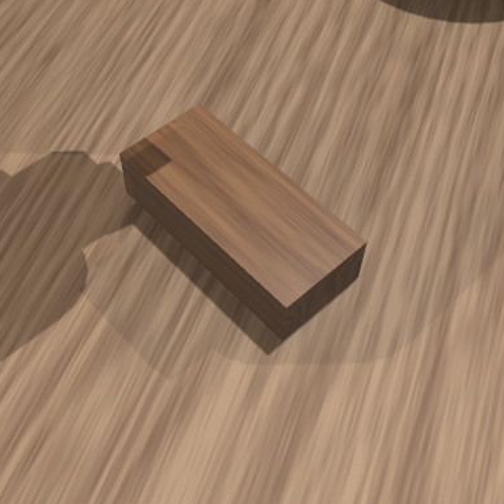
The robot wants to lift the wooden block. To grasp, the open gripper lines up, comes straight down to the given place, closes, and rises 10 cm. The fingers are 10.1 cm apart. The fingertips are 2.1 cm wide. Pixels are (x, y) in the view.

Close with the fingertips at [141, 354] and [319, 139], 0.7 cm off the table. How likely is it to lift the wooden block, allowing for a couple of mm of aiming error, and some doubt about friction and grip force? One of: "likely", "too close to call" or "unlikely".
likely
